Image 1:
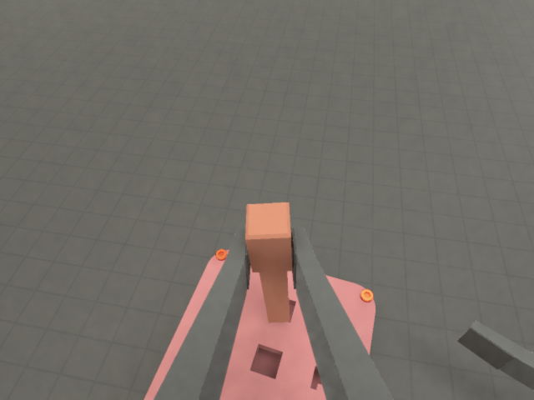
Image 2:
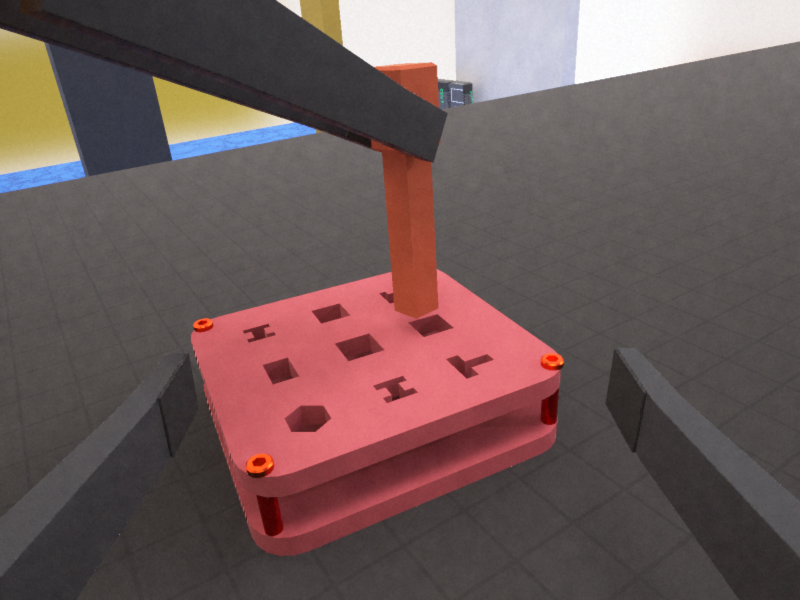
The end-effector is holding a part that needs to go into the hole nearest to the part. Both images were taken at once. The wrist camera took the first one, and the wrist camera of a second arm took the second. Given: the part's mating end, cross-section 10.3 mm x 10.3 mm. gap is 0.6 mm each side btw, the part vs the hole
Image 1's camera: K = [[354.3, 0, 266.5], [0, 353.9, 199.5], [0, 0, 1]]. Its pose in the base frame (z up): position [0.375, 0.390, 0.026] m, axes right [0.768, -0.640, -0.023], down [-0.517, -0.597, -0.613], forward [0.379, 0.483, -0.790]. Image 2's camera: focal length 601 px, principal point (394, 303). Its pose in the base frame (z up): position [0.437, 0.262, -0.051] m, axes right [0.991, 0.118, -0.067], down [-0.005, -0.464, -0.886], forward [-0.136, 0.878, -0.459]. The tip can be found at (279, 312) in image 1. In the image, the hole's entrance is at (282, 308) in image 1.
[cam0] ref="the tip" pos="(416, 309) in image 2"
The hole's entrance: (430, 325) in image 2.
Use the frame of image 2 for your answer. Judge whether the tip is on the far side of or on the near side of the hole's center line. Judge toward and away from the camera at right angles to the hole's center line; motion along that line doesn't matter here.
Near side

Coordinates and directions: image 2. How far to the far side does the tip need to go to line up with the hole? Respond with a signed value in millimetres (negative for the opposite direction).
1.8

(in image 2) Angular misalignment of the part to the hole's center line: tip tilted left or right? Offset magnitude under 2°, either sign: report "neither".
neither

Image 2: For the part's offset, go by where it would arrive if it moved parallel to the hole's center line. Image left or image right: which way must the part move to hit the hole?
Image right

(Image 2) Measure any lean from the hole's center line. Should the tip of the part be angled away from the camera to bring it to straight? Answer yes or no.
yes

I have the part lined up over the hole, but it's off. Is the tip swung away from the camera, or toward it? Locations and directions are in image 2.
Toward the camera.

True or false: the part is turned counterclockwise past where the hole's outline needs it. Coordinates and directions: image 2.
True

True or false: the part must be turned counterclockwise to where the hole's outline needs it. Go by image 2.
False
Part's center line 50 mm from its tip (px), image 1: (272, 259)
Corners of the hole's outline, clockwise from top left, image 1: (275, 295), (296, 301), (290, 322), (268, 315)
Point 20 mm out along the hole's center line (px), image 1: (283, 292)
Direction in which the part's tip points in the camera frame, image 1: [0.07, 0.64, 0.76]
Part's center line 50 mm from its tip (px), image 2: (406, 157)
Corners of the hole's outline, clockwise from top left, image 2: (408, 322), (437, 314), (454, 327), (423, 337)
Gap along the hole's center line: 7.3 mm
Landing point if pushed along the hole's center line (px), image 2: (417, 328)
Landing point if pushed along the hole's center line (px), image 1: (279, 317)

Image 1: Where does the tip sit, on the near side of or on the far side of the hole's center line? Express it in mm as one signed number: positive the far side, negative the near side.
-4.5

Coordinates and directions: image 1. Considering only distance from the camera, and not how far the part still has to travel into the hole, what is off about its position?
It is too close to the camera
